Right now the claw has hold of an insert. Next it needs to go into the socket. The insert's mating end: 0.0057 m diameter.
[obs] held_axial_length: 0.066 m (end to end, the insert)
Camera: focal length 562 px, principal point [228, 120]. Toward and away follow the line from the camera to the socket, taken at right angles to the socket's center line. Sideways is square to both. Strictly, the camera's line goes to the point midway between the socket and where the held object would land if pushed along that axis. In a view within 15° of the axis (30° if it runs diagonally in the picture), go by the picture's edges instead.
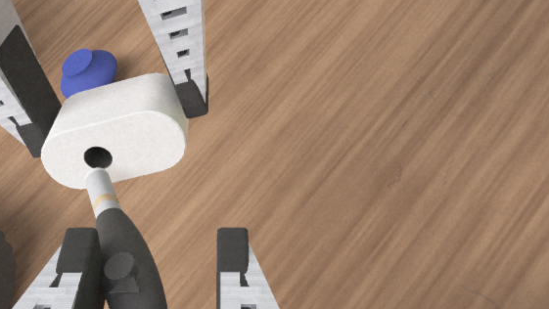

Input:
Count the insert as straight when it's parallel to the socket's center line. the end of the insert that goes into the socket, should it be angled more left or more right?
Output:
right
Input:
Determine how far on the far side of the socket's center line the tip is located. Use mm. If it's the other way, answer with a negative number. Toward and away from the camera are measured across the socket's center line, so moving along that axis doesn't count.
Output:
2.5
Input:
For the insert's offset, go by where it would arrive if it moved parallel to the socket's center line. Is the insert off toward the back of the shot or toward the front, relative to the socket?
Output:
Toward the back
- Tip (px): [96, 177]
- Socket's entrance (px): [98, 158]
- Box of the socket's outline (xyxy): [84, 147, 111, 168]
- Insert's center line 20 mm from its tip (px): [115, 233]
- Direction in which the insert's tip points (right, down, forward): [-0.38, -0.51, 0.77]
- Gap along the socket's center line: 3.9 mm
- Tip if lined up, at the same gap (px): [94, 168]
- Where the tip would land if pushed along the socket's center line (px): [99, 167]
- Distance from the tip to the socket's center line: 2.7 mm
